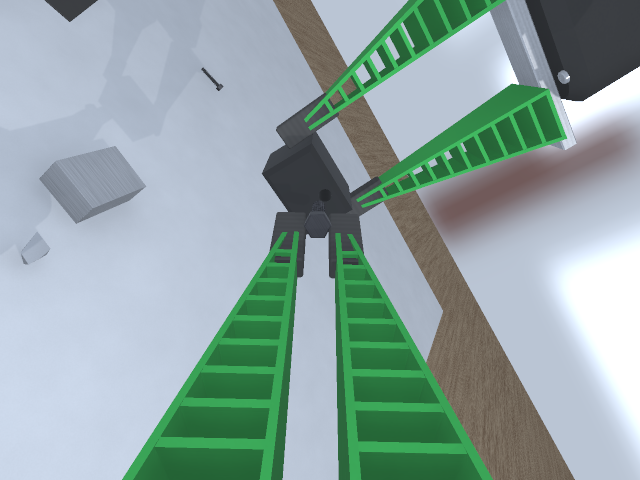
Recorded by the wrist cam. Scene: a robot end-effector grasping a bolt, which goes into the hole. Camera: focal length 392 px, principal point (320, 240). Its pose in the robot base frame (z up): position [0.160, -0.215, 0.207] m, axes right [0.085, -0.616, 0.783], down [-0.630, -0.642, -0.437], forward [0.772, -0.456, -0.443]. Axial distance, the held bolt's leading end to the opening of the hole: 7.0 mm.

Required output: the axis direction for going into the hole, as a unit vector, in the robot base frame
[0.98, -0.11, -0.18]
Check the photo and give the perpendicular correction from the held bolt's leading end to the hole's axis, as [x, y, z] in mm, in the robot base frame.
[0.6, 0.0, 3.2]
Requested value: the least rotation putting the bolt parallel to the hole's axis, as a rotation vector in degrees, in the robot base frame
[1, -7, 9]
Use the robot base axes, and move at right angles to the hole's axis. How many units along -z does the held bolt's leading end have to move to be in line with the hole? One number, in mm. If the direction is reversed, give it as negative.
-3.2
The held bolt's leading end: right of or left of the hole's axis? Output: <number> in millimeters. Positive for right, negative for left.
-2.6
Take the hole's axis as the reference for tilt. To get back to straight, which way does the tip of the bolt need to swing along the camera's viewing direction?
Toward the camera
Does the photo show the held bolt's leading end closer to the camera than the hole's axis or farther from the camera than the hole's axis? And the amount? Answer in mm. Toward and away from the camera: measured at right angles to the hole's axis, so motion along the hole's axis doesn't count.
farther, 2.0 mm
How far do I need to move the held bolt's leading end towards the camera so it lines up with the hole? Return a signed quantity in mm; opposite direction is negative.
2.0
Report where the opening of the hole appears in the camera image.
(325, 195)
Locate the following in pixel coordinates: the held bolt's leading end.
(318, 206)
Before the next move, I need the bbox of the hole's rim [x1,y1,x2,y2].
[318, 189, 331, 201]
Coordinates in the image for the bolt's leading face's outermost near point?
(318, 200)
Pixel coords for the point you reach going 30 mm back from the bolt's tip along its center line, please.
(317, 225)
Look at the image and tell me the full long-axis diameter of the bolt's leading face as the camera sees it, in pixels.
12 px
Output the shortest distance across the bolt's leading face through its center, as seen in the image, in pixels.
12 px
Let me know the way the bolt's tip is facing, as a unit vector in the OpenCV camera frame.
[0.01, -0.28, 0.96]
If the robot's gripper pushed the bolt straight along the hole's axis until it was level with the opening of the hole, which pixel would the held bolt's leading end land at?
(318, 199)
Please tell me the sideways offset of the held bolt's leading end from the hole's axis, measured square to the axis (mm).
3.3 mm
